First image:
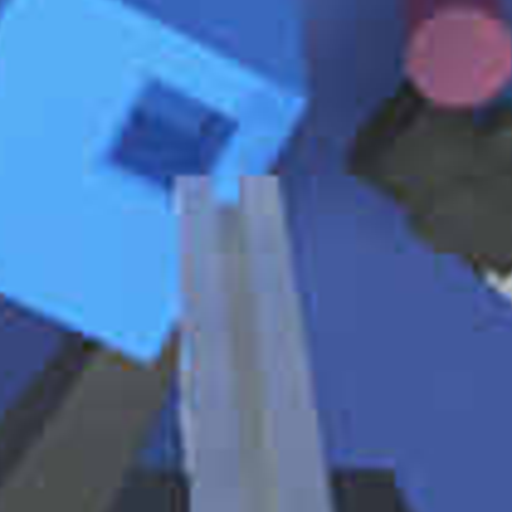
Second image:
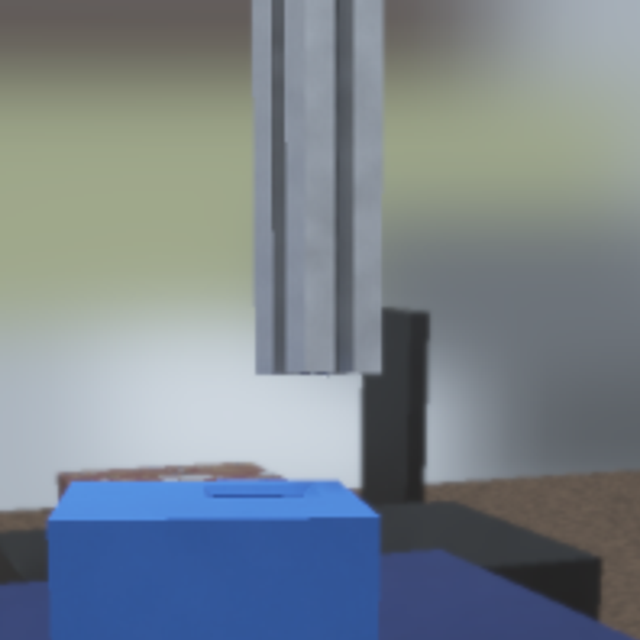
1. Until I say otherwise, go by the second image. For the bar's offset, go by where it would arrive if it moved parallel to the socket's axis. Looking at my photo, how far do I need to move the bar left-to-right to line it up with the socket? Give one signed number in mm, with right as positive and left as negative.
-6.3 mm

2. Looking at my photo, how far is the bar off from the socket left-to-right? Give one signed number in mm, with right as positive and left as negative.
+6.3 mm

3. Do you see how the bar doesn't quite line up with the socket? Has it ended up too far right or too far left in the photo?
It's ended up too far right.

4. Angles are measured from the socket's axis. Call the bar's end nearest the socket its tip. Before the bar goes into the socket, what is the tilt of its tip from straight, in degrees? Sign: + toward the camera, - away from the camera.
+3°
